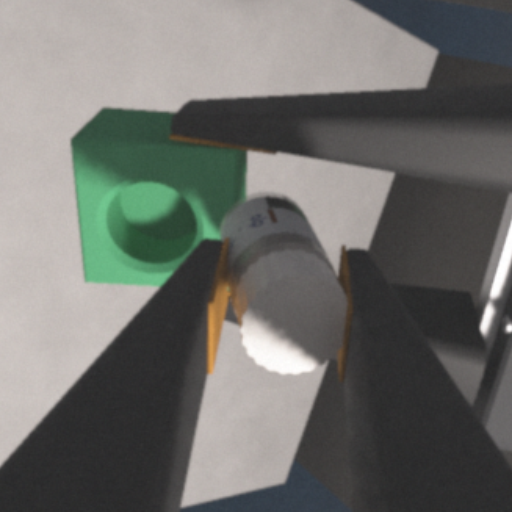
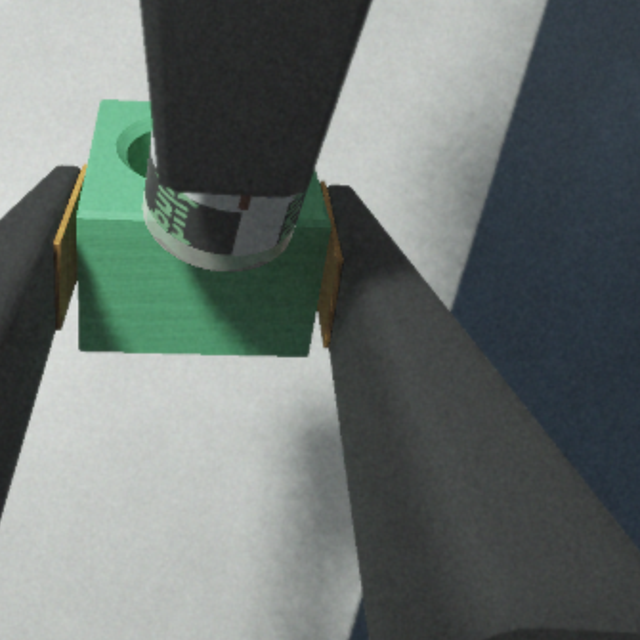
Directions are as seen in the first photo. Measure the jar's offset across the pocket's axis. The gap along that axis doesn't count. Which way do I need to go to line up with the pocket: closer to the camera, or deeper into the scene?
Deeper into the scene.
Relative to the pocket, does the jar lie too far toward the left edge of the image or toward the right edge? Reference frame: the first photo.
It lies too far toward the right edge.
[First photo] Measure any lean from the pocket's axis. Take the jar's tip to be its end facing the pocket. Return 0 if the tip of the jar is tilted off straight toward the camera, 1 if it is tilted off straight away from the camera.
1
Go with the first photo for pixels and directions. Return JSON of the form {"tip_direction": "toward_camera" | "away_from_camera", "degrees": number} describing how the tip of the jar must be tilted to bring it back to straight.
{"tip_direction": "toward_camera", "degrees": 7}
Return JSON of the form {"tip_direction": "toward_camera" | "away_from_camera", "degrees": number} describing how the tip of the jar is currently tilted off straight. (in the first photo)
{"tip_direction": "away_from_camera", "degrees": 7}
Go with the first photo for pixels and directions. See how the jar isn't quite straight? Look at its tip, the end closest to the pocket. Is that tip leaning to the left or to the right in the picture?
Left
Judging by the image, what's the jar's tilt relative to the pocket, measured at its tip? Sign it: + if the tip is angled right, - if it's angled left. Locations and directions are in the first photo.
-9°
